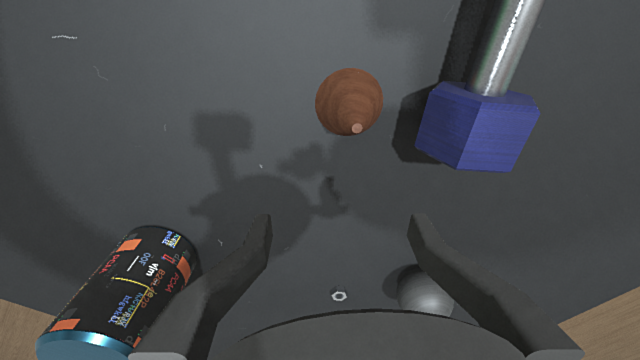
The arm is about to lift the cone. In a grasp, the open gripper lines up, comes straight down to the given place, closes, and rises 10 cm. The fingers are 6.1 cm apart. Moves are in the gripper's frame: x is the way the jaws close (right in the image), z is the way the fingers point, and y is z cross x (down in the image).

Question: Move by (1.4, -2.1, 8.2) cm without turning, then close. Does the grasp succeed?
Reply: Yes

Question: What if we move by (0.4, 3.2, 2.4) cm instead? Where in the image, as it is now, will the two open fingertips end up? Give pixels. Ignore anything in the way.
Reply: (288, 240) and (393, 240)

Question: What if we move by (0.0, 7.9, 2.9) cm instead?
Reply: (288, 285) and (376, 284)

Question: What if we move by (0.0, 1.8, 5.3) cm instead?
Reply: (286, 192) and (380, 191)

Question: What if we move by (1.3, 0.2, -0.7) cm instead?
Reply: (300, 239) and (442, 239)

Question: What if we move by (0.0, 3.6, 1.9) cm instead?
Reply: (282, 251) and (388, 250)

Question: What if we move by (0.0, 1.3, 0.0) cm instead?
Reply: (274, 247) and (403, 247)

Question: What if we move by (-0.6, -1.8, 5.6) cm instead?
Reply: (272, 137) and (376, 137)

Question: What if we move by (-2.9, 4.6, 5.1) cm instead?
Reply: (246, 227) and (334, 227)
